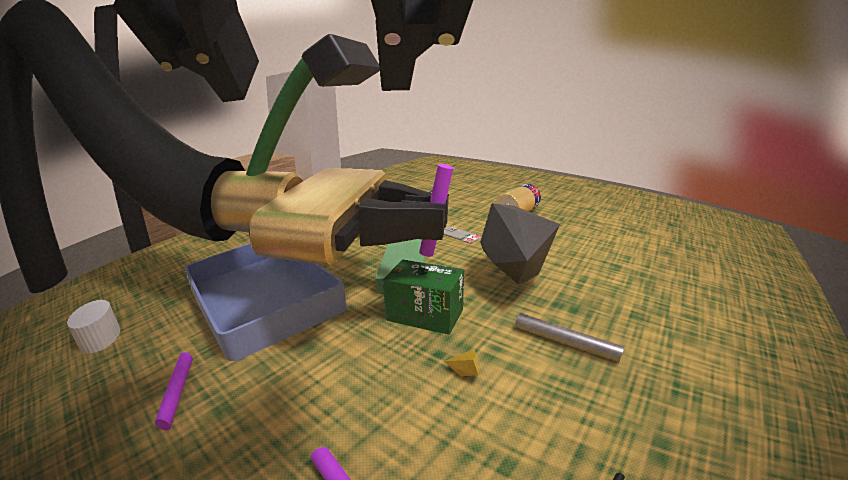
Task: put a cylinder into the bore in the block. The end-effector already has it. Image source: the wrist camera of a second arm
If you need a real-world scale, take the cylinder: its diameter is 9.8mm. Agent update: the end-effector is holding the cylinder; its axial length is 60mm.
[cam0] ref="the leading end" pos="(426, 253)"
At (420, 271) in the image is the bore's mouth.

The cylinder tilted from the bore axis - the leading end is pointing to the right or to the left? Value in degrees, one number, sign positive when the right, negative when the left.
-12.7
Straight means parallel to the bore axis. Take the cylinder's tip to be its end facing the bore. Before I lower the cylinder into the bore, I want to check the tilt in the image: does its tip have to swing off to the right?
Yes
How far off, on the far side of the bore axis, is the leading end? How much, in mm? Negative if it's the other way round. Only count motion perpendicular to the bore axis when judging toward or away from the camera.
1.1
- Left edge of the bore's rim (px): (412, 271)
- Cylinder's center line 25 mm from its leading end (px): (434, 219)
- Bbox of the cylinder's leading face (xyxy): [419, 250, 433, 256]
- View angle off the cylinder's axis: 64.8°
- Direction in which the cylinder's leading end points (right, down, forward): [-0.20, 0.90, 0.39]
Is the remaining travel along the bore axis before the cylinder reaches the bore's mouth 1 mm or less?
No
